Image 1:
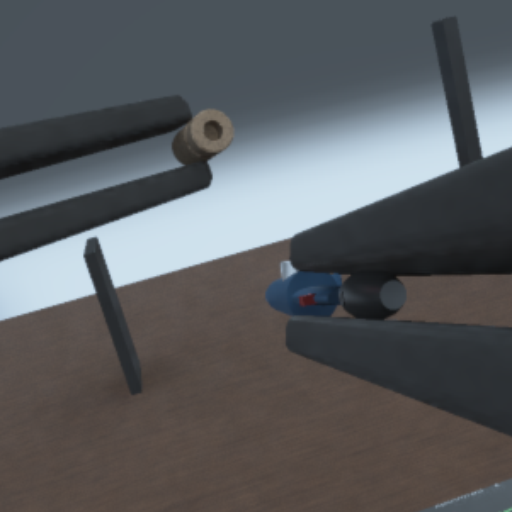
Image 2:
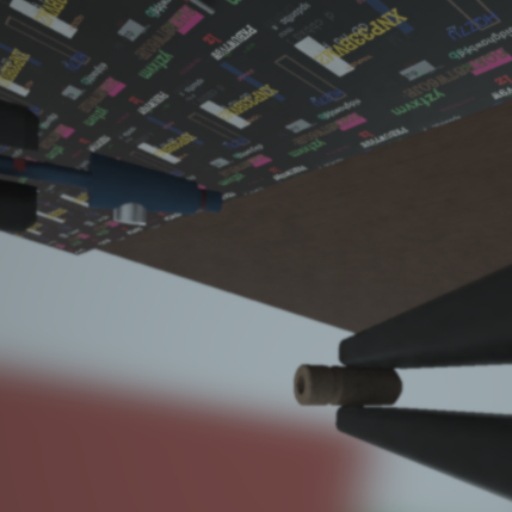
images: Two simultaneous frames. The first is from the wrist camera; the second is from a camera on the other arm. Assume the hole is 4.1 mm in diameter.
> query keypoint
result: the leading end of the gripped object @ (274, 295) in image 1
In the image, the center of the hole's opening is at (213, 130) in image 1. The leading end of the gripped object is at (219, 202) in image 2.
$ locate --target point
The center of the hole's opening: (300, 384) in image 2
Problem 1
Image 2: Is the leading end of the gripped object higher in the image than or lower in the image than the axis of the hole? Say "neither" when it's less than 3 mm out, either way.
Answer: Higher
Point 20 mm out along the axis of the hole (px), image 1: (237, 111)
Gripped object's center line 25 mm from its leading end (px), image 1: (319, 295)
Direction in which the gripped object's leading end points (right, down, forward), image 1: [-0.38, -0.04, 0.93]
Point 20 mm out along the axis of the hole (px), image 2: (205, 382)
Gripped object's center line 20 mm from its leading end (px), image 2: (103, 182)
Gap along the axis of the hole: 19.0 mm
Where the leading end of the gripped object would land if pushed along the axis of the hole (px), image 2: (312, 218)
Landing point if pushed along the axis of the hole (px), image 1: (248, 295)
